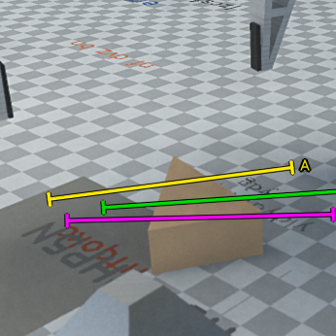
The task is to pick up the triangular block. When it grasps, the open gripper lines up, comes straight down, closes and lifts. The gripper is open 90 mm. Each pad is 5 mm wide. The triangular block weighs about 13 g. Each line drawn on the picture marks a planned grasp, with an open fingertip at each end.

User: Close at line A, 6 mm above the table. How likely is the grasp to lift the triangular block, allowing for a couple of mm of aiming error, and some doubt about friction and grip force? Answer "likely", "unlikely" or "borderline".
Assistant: likely
